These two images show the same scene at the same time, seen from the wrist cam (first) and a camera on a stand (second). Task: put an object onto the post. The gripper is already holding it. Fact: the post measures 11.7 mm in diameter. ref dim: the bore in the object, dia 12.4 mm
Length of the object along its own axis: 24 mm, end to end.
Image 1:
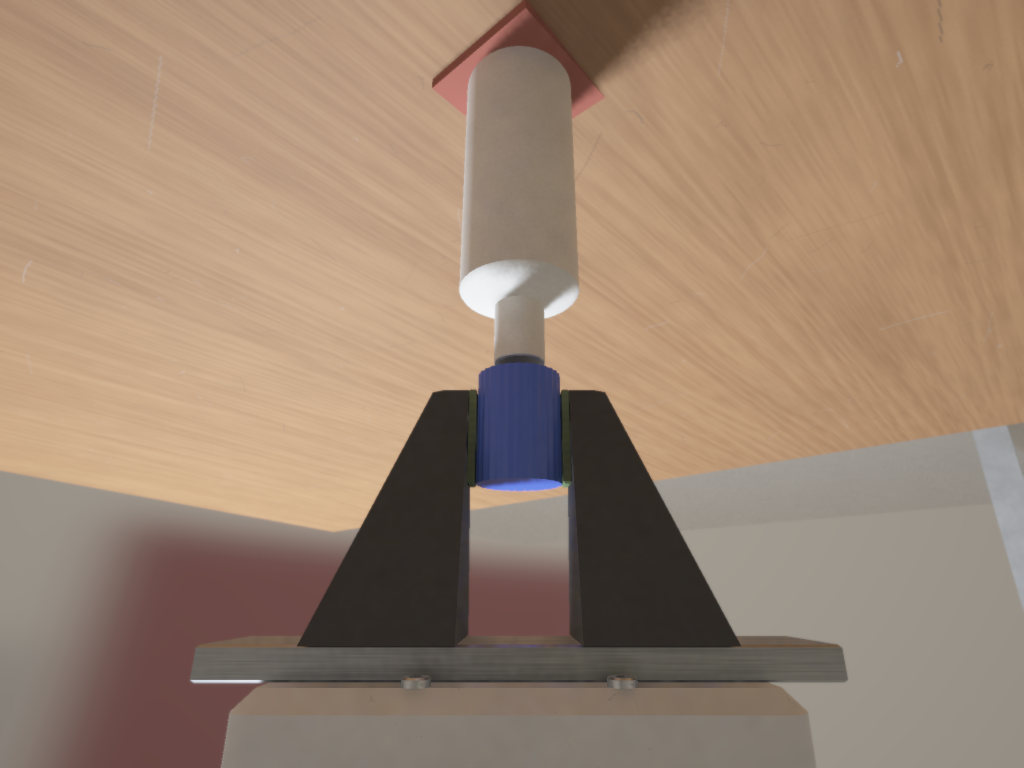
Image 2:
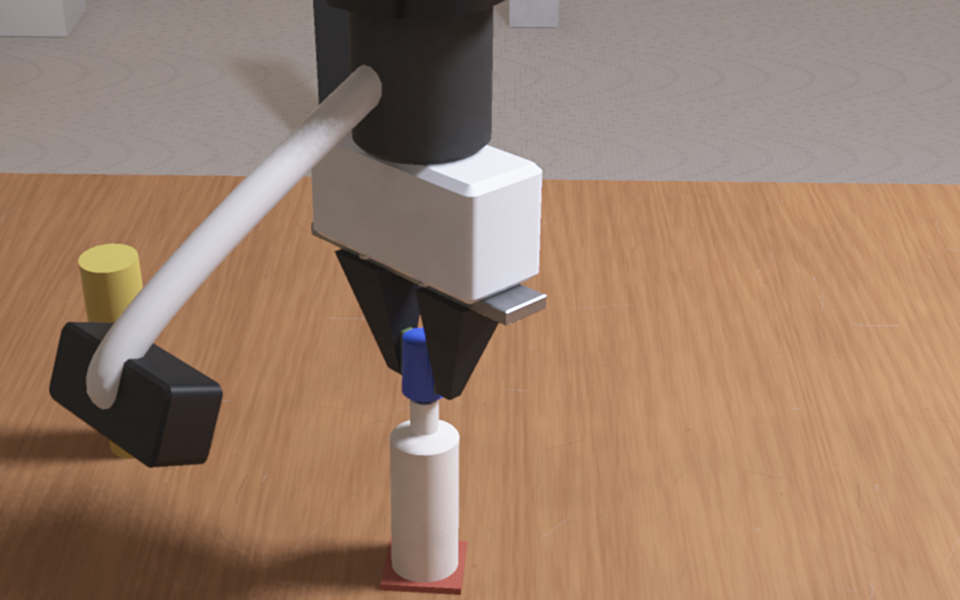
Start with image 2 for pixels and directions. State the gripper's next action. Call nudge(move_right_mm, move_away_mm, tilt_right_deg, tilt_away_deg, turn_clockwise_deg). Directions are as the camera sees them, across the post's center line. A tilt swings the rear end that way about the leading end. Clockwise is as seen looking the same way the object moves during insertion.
nudge(-0.1, 0.0, -1, -1, 0)
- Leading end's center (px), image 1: [519, 376]
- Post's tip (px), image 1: [519, 364]
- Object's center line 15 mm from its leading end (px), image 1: [519, 441]
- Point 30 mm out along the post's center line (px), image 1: [519, 496]
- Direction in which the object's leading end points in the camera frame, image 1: [0.00, -0.95, 0.32]
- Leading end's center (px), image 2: [424, 391]
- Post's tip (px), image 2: [424, 397]
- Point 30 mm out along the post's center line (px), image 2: [423, 332]
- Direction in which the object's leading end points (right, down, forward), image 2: [-0.03, 0.91, 0.42]
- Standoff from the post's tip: 3.1 mm
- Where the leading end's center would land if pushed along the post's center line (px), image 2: [424, 397]
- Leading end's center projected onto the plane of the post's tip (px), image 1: [519, 364]
